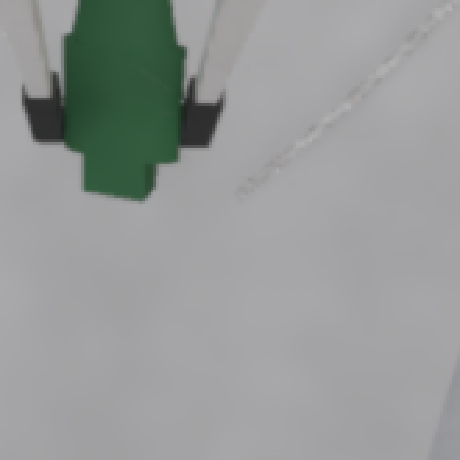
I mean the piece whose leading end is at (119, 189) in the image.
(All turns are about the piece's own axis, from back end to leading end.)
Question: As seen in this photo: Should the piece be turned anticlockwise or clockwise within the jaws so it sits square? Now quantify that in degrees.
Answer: 19.1° anticlockwise

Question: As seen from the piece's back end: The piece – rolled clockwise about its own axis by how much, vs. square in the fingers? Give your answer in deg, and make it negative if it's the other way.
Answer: 19.1
